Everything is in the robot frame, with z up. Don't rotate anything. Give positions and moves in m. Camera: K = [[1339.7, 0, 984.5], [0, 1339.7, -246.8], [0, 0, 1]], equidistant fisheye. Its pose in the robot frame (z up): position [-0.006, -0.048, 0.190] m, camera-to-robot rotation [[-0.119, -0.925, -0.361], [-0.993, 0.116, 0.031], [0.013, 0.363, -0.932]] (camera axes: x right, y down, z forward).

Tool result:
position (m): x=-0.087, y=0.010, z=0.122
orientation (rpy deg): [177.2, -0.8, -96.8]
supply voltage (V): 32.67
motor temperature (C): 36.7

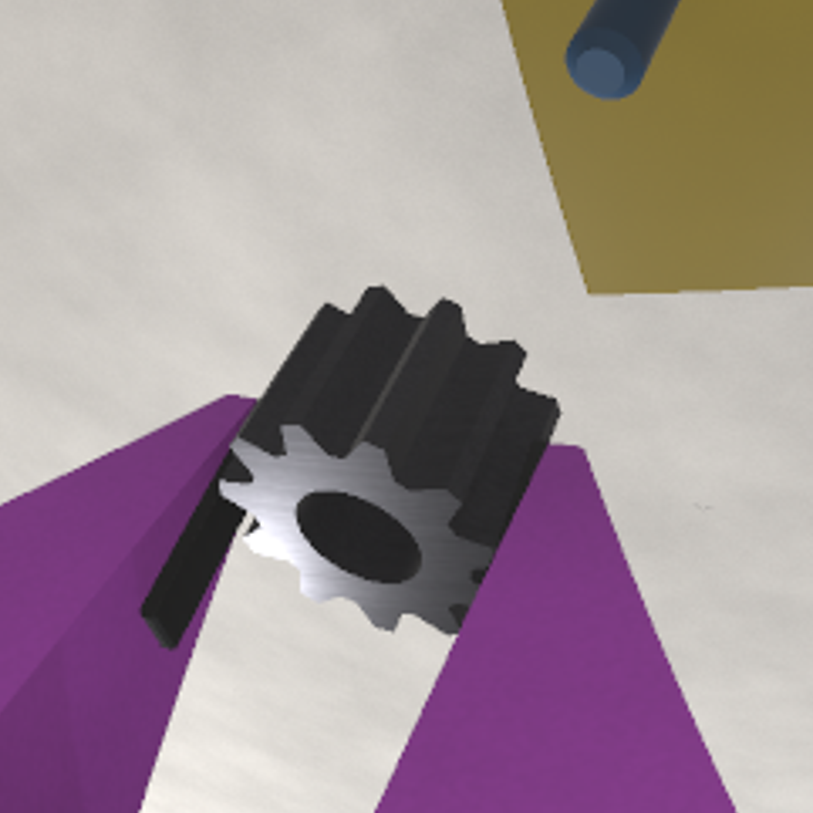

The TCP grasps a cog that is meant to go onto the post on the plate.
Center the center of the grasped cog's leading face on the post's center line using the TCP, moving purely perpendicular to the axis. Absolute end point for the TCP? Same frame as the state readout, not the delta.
x=-0.087, y=0.010, z=0.122
